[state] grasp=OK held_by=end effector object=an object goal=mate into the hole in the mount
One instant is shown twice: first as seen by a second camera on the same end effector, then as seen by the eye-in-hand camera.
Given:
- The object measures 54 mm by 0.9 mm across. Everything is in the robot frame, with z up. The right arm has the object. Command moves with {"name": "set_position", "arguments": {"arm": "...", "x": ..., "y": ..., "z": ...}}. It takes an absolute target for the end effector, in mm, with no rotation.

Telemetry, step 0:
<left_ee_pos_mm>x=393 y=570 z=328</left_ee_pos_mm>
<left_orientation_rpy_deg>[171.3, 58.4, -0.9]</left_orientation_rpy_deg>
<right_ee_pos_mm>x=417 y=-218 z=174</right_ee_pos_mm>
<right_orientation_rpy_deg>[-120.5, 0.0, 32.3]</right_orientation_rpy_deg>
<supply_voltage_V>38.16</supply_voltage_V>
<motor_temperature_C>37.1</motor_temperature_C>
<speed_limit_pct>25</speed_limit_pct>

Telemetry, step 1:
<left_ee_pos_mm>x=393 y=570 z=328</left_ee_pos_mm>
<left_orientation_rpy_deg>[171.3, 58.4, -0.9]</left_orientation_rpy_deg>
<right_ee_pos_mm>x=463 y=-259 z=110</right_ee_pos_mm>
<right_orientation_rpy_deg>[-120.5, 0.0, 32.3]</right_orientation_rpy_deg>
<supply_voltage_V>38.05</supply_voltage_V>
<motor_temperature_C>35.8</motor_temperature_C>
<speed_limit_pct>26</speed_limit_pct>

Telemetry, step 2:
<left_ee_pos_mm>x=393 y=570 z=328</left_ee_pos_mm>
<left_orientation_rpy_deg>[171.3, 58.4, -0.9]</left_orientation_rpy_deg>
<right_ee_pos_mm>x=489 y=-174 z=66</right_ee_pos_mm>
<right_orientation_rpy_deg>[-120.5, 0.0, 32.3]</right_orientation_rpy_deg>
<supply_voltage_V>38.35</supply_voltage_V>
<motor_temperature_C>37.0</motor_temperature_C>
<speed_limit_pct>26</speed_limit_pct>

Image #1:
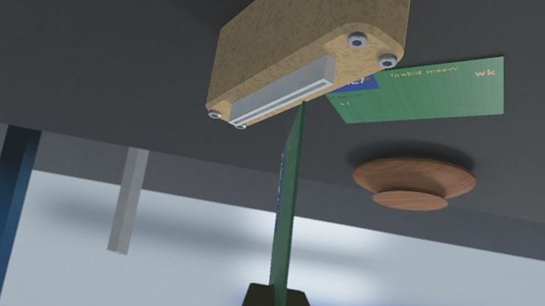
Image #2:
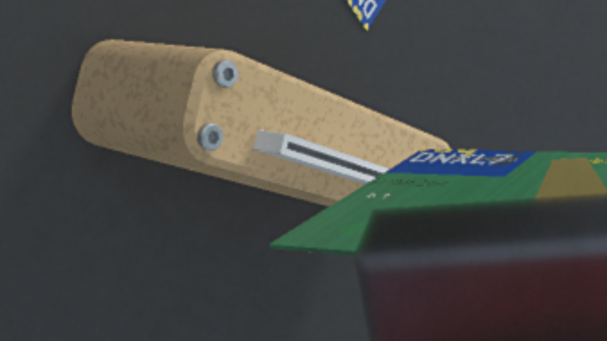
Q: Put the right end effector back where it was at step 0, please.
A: {"name": "set_position", "arguments": {"arm": "right", "x": 417, "y": -218, "z": 174}}
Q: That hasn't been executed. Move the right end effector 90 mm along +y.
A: {"name": "set_position", "arguments": {"arm": "right", "x": 489, "y": -84, "z": 66}}
